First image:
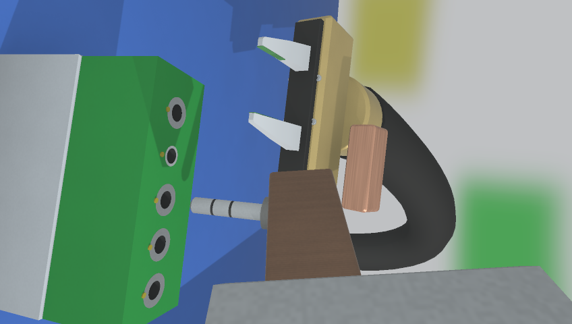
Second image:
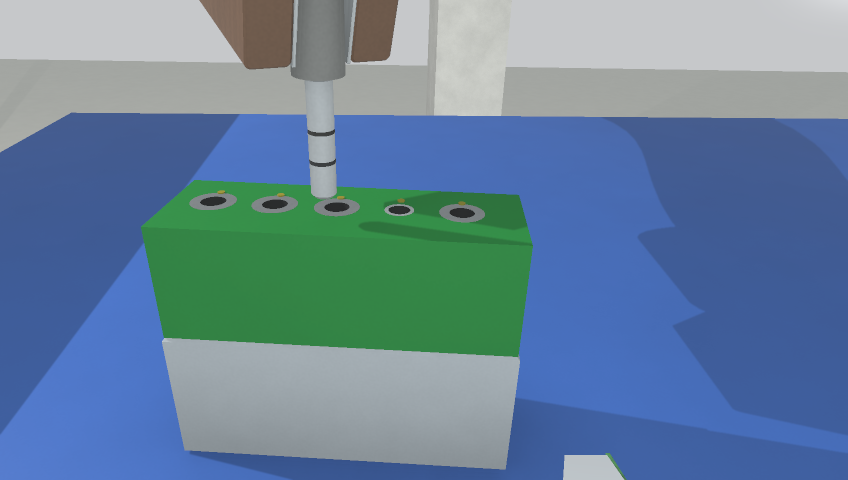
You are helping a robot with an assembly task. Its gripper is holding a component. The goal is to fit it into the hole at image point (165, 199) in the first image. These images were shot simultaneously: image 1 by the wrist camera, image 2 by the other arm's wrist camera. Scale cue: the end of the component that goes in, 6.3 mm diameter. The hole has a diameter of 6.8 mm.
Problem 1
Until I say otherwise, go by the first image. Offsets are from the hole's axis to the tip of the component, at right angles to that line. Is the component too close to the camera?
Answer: No.
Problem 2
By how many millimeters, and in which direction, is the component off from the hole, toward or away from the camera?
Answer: 8.7 mm away from the camera
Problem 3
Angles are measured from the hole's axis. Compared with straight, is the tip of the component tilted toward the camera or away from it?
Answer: The tip is tilted 3° toward the camera.
